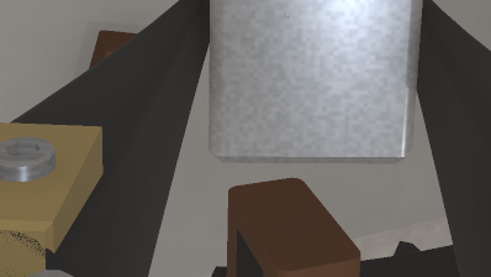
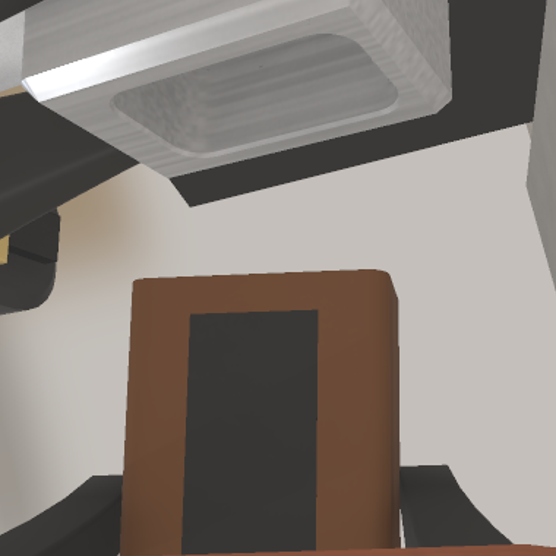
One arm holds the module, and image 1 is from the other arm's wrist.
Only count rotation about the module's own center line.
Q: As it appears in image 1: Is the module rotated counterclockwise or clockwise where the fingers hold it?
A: clockwise
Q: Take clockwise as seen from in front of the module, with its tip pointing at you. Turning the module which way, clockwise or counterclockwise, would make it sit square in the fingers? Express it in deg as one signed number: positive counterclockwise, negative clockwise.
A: +8
